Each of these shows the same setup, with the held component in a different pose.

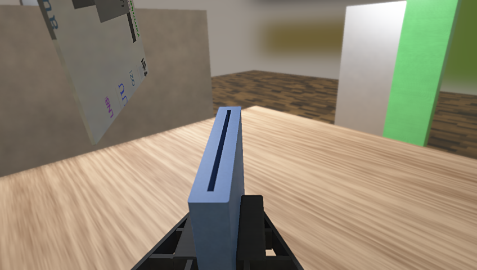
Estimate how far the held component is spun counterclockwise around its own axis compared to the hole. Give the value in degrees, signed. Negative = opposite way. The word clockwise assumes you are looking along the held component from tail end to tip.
7

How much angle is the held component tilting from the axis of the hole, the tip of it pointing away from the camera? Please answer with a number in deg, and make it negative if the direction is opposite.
4

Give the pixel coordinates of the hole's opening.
(222, 139)

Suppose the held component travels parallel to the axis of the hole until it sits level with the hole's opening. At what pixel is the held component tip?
(138, 142)

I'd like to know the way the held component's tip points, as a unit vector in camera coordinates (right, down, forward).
[0.05, 0.86, 0.50]

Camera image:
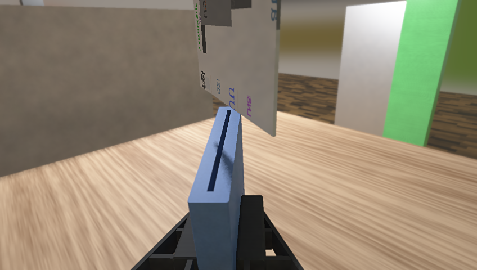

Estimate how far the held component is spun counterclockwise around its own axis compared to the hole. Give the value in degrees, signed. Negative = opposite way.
28

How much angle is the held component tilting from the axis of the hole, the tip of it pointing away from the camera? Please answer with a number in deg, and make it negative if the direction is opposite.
-2

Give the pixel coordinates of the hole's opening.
(222, 139)

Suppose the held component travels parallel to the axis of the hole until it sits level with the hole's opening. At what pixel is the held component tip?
(230, 139)

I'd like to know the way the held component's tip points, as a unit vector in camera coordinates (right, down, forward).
[0.02, 0.91, 0.41]

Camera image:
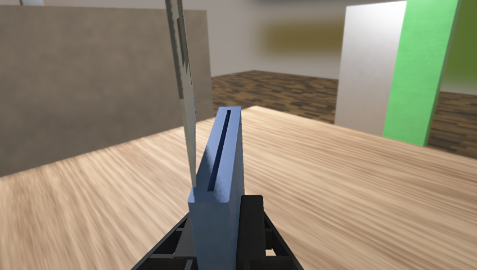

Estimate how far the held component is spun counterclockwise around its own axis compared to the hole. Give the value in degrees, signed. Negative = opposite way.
11

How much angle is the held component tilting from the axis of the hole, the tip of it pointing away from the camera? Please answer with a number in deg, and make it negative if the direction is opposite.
0

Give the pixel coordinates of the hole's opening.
(222, 139)

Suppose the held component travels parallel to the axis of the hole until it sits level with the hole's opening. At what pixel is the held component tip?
(194, 139)

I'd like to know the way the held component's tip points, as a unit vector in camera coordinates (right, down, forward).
[0.04, 0.90, 0.44]
